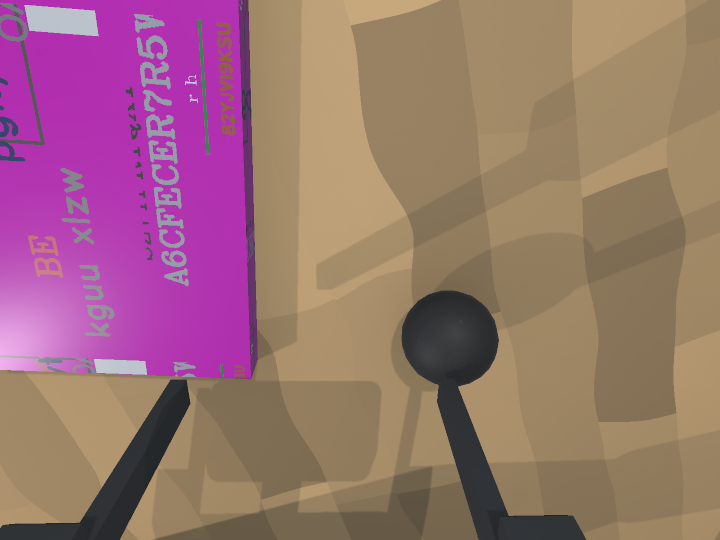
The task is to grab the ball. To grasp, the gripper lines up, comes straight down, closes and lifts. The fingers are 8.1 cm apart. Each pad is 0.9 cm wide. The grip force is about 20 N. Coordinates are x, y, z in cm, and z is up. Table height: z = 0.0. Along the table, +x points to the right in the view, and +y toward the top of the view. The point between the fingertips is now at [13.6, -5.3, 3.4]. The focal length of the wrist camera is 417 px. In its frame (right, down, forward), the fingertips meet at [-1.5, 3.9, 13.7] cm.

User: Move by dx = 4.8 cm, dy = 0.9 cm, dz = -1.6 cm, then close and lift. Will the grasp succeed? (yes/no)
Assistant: yes

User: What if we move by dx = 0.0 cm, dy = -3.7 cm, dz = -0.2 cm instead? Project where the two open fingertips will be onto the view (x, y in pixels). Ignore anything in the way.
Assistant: [207, 471] and [429, 469]

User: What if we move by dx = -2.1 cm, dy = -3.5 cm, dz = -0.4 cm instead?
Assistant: [149, 464] and [372, 462]

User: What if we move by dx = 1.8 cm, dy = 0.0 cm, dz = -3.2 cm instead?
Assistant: [262, 337] and [465, 337]

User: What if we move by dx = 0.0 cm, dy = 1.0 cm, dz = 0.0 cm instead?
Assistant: [184, 363] and [439, 362]

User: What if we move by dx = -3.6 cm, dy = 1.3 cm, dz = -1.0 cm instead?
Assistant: [84, 340] and [329, 340]
